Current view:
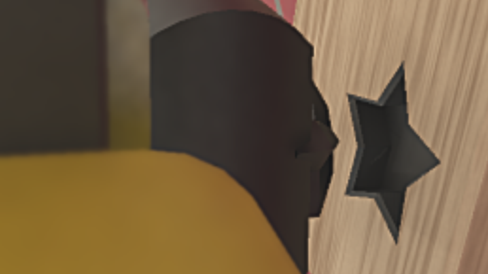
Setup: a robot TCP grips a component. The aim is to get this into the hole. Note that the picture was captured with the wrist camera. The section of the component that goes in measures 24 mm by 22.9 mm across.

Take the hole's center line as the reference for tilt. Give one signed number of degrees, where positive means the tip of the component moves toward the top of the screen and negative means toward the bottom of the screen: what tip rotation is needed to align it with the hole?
-5.1
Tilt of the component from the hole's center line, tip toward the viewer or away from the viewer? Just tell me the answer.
toward
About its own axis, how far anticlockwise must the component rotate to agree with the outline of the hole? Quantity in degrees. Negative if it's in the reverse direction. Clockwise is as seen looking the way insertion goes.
-0.8
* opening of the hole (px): (383, 151)
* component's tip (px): (327, 138)
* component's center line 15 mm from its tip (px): (237, 151)
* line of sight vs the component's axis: 70.5 deg
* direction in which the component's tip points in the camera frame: [0.99, -0.14, 0.01]
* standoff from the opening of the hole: 10.0 mm
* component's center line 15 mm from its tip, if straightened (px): (240, 143)
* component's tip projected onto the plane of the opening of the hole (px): (383, 136)
